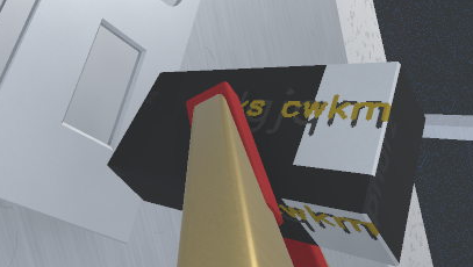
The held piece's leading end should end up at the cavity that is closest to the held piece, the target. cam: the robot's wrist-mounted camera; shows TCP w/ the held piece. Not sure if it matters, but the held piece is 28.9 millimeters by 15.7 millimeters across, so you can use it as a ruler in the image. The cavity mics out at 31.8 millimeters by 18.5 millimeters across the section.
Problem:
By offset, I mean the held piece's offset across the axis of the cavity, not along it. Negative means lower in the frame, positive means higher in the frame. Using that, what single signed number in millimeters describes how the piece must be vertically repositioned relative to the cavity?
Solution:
+13.3 mm
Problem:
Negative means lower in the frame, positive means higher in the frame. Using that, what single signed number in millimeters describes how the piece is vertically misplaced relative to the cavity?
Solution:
-13.3 mm
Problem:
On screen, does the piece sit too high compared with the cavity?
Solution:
No
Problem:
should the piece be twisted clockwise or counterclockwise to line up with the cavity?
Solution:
counterclockwise
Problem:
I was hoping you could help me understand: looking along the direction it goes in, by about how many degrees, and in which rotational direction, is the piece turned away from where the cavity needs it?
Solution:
15° clockwise
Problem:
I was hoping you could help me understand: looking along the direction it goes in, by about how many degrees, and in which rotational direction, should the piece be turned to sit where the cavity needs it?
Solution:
15° counterclockwise
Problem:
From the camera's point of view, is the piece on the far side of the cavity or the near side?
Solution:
The near side
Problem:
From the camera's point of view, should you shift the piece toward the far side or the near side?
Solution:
The far side
